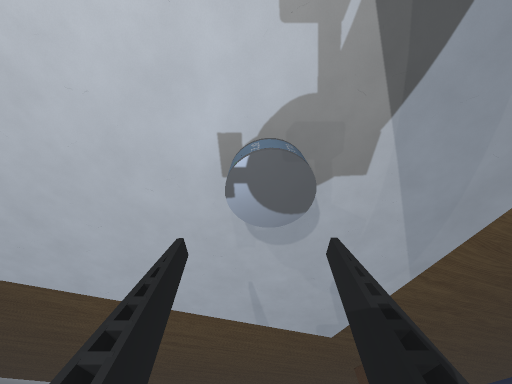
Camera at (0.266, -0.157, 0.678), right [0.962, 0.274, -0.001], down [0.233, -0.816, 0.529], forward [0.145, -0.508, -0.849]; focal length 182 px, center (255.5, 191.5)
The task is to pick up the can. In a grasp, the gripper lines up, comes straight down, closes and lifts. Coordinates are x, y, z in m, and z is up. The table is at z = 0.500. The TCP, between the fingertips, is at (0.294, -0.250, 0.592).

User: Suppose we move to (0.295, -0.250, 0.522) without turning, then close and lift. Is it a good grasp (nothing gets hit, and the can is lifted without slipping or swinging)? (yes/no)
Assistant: no

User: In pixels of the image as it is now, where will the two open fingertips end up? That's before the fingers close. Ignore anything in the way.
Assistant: (210, 192) and (306, 192)

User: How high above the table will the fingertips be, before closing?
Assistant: 0.022 m
